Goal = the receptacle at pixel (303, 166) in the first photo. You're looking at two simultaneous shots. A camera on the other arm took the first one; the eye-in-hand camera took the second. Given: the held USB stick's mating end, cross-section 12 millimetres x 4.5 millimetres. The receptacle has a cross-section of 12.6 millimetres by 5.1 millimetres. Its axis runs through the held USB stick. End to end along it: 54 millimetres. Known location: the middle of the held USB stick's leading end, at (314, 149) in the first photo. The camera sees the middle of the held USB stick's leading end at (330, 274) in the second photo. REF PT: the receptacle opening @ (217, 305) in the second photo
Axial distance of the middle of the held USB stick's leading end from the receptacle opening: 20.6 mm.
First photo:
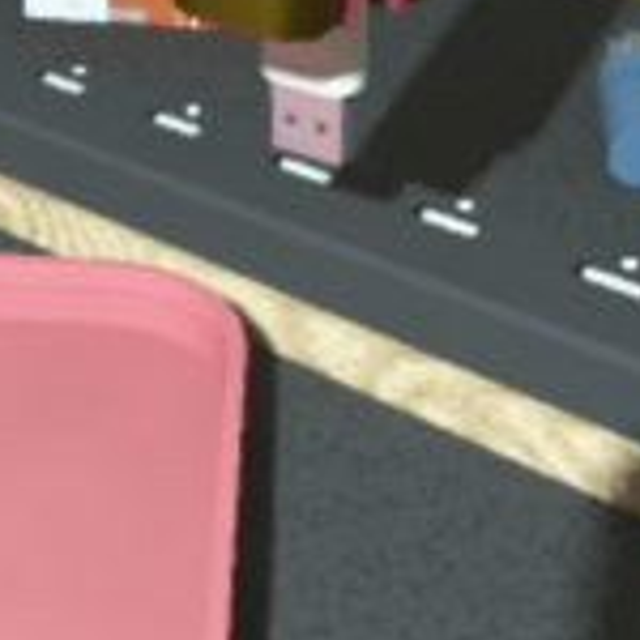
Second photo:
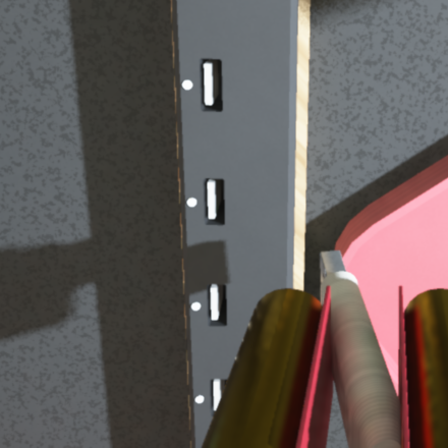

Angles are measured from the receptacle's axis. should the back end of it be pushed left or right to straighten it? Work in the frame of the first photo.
right
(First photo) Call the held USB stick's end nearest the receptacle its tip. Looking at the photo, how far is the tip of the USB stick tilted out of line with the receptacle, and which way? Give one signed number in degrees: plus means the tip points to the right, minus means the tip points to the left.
4°
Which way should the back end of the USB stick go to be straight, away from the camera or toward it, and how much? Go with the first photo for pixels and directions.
Away from the camera, 6 degrees.
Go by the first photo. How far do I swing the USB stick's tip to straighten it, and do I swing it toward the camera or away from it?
6°, toward the camera
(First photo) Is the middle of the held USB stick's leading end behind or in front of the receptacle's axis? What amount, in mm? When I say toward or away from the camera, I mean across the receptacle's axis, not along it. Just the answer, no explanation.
35.4 mm in front
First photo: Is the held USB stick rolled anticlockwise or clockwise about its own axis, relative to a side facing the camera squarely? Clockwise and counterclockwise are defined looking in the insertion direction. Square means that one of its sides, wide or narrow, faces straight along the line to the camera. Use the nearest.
Clockwise
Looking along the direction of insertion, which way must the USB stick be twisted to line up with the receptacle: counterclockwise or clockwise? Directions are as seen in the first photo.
clockwise
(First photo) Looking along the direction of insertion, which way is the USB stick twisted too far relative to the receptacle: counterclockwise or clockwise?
counterclockwise
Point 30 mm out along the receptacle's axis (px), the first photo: (314, 3)
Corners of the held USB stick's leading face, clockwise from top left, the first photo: (272, 146), (288, 132), (356, 153), (341, 167)
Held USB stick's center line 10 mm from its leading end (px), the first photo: (313, 90)
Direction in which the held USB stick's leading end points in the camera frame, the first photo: [0.10, 0.76, 0.64]
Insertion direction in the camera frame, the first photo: [0.02, 0.82, 0.57]
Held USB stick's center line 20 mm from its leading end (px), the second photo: (345, 326)
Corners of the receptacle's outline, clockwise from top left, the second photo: (206, 284), (226, 284), (227, 326), (207, 326)
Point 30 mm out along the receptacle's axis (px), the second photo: (195, 384)
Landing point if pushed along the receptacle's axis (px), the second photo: (328, 233)
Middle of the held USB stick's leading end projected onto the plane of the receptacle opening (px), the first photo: (305, 268)
